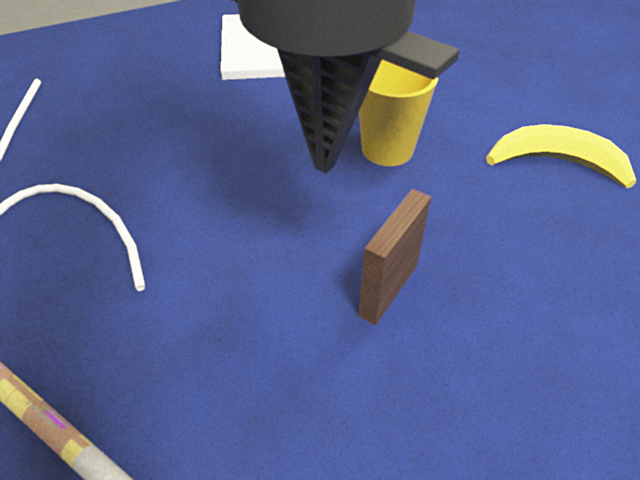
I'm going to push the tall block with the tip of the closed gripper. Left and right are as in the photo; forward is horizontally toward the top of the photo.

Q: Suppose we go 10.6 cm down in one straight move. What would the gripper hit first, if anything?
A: Nothing
